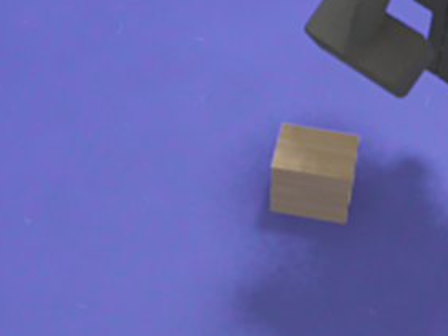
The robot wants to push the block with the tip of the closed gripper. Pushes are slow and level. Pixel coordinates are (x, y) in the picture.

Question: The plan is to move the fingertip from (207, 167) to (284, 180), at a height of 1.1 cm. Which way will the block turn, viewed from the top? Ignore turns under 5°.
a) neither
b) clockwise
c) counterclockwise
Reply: a
